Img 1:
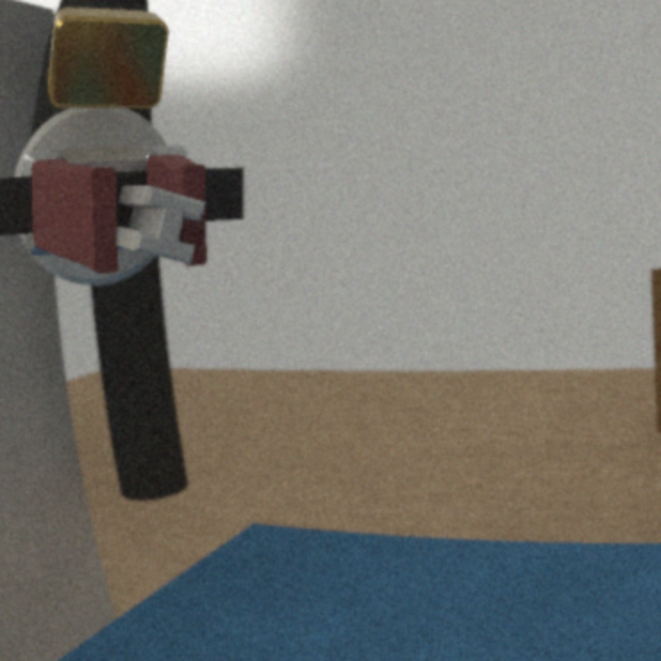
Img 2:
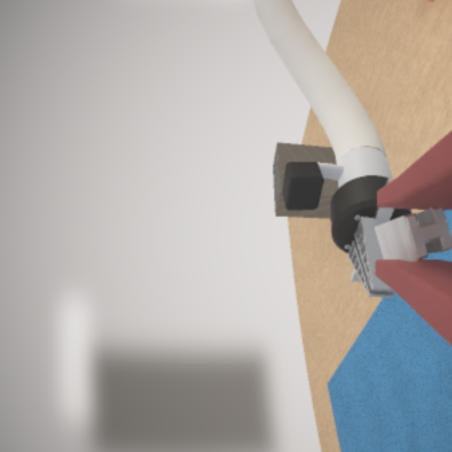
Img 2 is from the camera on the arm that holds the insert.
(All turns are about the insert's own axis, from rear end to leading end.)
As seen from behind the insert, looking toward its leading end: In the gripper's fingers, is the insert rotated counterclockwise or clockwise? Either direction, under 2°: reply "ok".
Counterclockwise
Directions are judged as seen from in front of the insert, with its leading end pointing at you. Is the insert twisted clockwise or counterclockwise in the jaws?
Clockwise
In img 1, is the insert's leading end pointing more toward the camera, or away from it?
Toward
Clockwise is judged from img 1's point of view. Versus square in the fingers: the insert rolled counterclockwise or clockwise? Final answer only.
Clockwise
